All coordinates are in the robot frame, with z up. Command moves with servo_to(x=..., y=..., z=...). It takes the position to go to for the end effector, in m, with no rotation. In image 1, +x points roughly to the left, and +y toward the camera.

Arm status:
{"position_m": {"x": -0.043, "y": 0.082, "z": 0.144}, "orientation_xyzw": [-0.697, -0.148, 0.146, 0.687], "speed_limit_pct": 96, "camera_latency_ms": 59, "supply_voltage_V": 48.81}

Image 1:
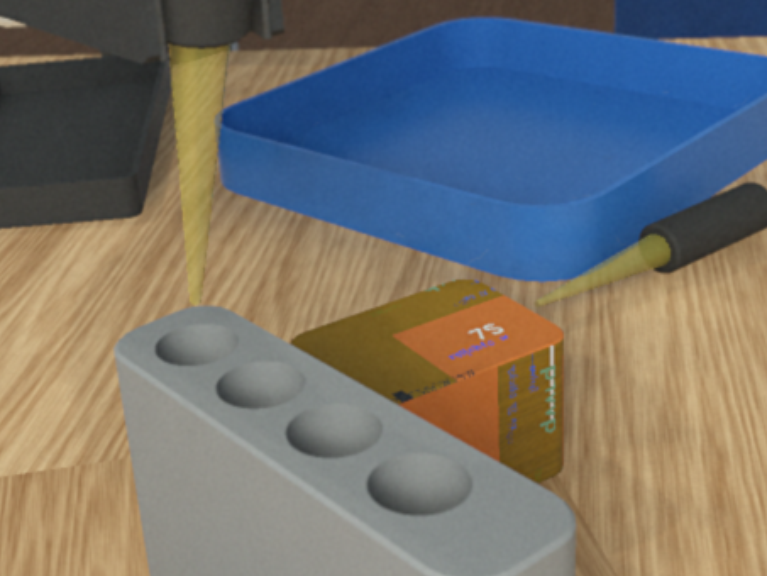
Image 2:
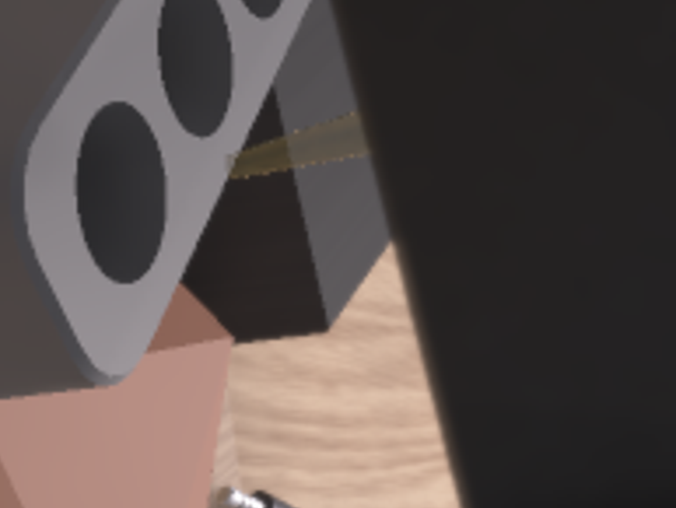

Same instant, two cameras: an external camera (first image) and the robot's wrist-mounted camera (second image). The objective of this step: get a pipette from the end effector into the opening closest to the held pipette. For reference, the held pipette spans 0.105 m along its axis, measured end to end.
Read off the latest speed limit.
96%

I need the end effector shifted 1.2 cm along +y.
servo_to(x=-0.043, y=0.094, z=0.144)

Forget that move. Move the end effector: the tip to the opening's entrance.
servo_to(x=-0.042, y=0.081, z=0.134)
